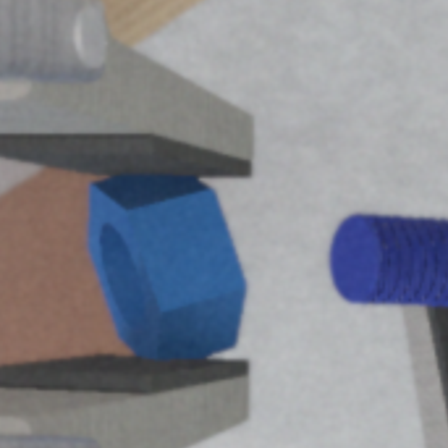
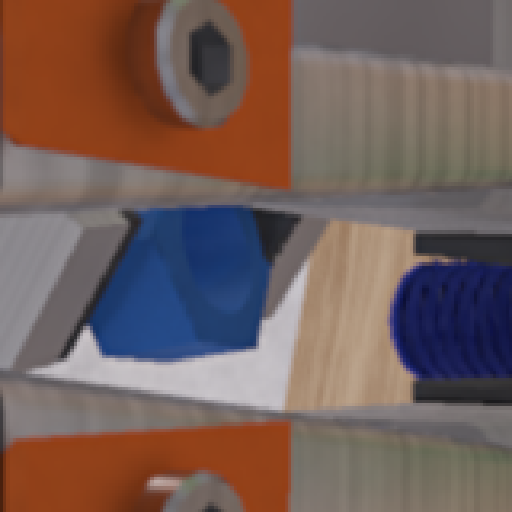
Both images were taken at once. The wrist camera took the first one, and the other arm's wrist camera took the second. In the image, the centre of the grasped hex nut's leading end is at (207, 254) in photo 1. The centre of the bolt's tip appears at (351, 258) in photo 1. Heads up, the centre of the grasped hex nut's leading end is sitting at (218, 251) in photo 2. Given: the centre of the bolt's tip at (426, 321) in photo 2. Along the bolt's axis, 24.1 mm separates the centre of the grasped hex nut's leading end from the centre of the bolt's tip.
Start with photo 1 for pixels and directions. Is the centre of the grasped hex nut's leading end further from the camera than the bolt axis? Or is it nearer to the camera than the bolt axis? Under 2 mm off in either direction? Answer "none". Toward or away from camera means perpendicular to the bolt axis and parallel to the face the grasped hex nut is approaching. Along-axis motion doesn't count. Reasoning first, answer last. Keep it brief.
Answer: Photo 1: leading end at (207, 254), bolt at (351, 258)
Photo 2: leading end at (218, 251), bolt at (426, 321)
Let g be the gap along the axis, d the offset away from photo 1's camera, and s the offset downward in photo 1
s ≈ 0.1 mm
In photo 1 it looks 16.4 mm out along the axis: 0.83 g + 0.55 d = 16.4
In photo 2 it looks -6.6 mm across the axis (down is positive): 0.98 d + 0.19 s = -6.6
Solving: g = 24.2 mm, d = -6.8 mm
=> nearer
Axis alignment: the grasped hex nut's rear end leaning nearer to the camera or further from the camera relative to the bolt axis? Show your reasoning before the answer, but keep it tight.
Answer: If it were straight, the grasped hex nut would be seen about 63° from end-on
It's seen about 71° from end-on
Its rear end leans 71 - 63 = 8° further from the camera, so its leading end points nearer to the camera
=> further
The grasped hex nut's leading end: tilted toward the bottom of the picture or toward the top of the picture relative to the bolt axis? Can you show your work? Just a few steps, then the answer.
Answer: Leading end at (207, 254)
10 mm back along its center line: (124, 277)
If it were straight, that would be at (124, 251)
The difference has a component of 26.3 px toward the bottom of the picture
At about 9.15 px/mm, that's 26.3 / 9.15 = 2.9 mm
Its rear end leans asin(2.9 / 10) = 17° that way, so its leading end points toward the top of the picture
=> up
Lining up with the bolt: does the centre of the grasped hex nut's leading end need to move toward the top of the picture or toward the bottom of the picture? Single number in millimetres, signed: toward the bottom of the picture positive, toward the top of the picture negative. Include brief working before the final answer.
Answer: Leading end at (207, 254), bolt at (351, 258)
Gap along the axis ≈ 24.1 mm
Pushed straight on, it lands at (381, 260)
Its miss has a component of 0.6 px toward the bottom of the picture
Scale that way ≈ 7.96 px/mm
Offset = 0.6 / 7.96 = 0.1 mm
=> -0.1
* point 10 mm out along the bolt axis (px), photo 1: (284, 256)
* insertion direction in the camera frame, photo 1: [0.80, -0.03, 0.59]
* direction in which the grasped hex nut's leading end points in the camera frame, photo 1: [0.85, -0.30, 0.44]
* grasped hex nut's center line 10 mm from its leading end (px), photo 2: (124, 266)
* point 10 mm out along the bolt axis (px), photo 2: (342, 319)
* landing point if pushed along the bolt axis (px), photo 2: (417, 252)
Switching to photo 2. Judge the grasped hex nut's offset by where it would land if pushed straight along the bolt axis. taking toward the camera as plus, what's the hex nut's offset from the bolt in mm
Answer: +1.2 mm
